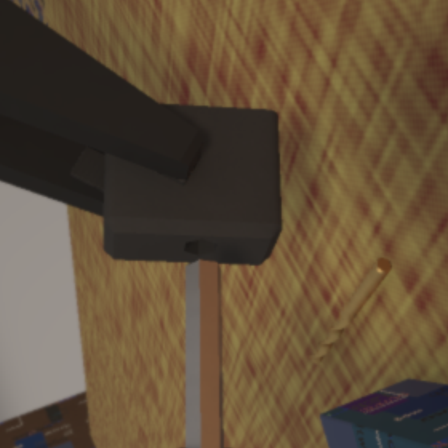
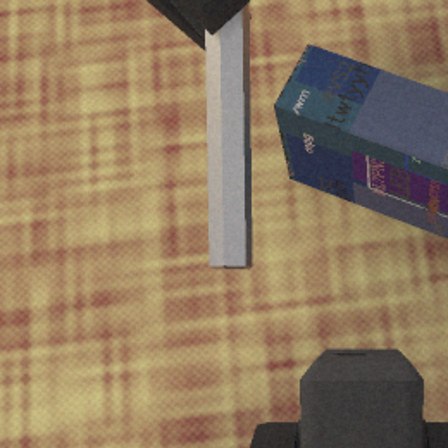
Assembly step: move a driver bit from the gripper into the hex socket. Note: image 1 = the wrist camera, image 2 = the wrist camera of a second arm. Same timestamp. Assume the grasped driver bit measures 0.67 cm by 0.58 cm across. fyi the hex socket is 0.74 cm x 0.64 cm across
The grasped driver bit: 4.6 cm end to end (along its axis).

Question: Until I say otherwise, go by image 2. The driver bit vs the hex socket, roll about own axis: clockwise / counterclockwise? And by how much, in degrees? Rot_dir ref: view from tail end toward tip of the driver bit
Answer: Counterclockwise, 19°
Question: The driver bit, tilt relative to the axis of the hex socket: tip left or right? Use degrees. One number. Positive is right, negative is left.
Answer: 0
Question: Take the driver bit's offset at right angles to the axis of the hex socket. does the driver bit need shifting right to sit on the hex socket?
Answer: yes
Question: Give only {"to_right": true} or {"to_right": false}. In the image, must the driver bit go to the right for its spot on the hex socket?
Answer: {"to_right": true}
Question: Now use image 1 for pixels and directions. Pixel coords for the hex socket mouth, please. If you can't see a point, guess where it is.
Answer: [200, 247]
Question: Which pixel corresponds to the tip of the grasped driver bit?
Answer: [203, 266]
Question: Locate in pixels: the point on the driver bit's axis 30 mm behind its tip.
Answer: [204, 429]
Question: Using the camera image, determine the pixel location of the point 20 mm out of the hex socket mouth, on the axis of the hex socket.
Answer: [200, 338]
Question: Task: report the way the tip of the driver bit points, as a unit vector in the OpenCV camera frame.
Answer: [0.00, -0.97, 0.25]
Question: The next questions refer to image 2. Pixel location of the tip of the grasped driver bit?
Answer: [231, 269]
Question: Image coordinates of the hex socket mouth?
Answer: [354, 354]
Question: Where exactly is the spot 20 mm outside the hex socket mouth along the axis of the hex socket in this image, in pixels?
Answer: [354, 225]
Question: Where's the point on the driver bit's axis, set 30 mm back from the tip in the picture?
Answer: [228, 67]
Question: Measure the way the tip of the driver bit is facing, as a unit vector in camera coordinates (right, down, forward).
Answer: [0.00, 1.00, 0.10]
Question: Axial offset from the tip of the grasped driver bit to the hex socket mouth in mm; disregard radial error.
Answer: 13.2 mm
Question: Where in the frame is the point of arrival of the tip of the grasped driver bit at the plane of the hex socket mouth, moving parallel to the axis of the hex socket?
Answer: [232, 355]
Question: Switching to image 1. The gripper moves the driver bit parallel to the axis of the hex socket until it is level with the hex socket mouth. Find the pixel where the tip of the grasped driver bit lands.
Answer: [203, 199]
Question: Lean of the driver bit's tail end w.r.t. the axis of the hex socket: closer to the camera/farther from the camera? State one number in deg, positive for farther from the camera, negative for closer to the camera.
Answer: 0
